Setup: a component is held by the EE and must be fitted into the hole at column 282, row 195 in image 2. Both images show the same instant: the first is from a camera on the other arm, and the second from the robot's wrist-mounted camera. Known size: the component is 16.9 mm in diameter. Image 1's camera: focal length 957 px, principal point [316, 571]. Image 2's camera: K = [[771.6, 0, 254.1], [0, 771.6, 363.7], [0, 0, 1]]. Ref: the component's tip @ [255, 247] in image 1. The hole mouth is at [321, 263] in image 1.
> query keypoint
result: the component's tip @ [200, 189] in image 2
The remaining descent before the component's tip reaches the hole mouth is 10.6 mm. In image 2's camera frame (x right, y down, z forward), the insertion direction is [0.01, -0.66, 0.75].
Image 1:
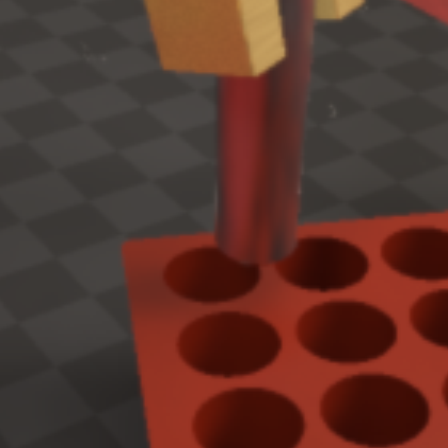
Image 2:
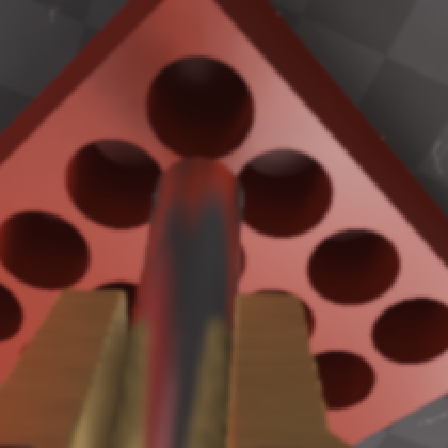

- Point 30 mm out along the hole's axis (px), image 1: [326, 133]
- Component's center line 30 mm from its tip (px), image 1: [261, 108]
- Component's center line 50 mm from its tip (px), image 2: [179, 375]
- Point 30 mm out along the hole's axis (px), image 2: [285, 277]
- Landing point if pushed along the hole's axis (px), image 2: [203, 164]
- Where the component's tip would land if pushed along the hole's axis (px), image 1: [256, 289]
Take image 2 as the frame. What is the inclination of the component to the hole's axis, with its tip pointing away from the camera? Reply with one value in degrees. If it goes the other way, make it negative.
-4
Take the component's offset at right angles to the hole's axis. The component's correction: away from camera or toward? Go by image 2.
Away from the camera.
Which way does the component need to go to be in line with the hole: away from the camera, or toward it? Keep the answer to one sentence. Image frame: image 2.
It needs to go away from the camera.
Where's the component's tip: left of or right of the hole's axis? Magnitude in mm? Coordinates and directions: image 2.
Left, 16.8 mm
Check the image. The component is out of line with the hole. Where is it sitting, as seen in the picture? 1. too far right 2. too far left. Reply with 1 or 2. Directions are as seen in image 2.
2
